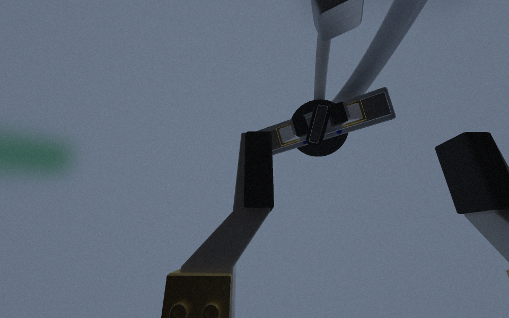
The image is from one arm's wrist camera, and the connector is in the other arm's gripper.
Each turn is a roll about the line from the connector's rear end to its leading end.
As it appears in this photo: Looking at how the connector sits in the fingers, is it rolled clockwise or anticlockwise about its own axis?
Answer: clockwise
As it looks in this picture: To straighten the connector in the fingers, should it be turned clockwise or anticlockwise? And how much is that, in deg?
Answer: 30.7° anticlockwise
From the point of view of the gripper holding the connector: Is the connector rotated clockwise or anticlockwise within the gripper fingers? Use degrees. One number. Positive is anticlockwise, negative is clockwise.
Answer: +30.7
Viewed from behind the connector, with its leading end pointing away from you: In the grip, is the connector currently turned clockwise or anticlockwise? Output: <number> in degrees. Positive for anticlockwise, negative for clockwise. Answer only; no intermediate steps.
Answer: +30.7
